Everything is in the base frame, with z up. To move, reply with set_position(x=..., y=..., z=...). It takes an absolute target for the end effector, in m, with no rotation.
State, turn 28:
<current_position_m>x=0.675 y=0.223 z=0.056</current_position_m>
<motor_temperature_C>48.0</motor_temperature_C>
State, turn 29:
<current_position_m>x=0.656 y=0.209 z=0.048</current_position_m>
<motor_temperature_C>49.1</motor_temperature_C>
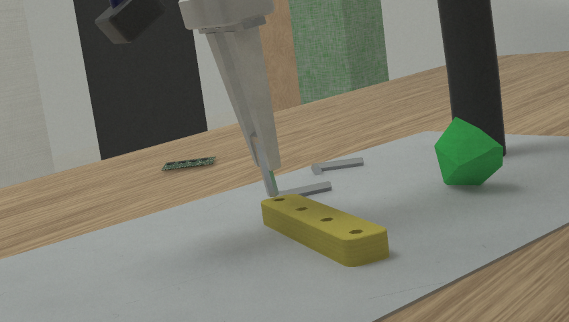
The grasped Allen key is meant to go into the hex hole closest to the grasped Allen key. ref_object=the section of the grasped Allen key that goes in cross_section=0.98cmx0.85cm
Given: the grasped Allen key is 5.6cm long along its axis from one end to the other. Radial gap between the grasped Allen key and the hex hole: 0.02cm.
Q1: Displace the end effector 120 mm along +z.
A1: set_position(x=0.656, y=0.209, z=0.168)
